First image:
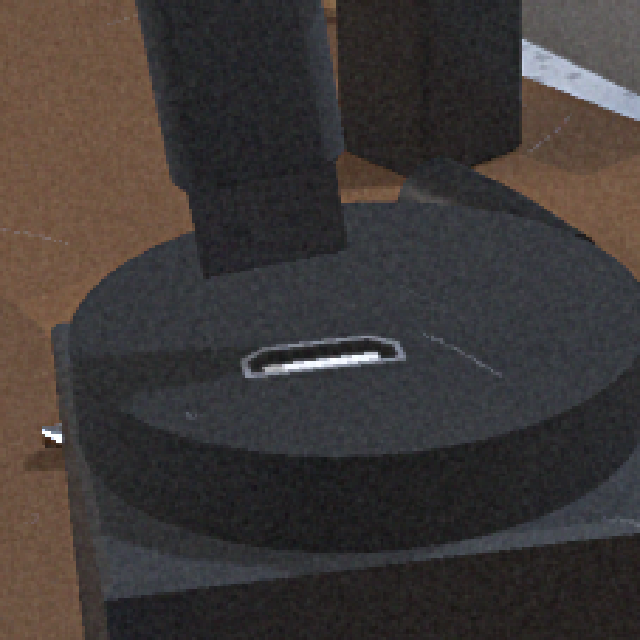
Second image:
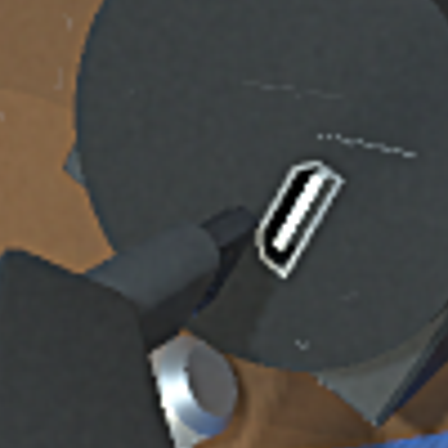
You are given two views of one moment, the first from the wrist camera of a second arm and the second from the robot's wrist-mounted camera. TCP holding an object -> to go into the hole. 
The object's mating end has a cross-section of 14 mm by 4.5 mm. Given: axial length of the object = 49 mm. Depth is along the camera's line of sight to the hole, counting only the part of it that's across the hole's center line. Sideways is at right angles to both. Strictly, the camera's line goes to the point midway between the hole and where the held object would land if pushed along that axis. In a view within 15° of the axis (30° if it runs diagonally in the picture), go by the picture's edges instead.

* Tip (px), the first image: [273, 255]
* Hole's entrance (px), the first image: [321, 355]
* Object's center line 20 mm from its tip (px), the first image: [238, 53]
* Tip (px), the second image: [224, 249]
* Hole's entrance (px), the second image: [294, 215]
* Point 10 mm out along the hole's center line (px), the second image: [252, 238]
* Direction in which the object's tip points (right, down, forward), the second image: [0.61, -0.18, 0.77]
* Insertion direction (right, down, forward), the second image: [0.56, -0.09, 0.82]
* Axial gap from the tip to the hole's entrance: 9.7 mm
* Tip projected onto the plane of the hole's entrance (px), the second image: [265, 226]
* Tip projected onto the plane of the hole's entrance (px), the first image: [278, 349]
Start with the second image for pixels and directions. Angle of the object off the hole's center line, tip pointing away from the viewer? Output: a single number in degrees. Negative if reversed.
-6
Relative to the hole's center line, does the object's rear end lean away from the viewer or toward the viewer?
Away
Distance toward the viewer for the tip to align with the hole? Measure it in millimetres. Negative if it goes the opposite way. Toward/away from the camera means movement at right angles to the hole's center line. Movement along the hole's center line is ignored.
4.5
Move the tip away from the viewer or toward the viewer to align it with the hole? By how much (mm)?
Toward, 4.5 mm
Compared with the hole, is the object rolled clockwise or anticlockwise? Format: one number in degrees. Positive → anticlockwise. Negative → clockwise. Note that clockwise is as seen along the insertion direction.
-3
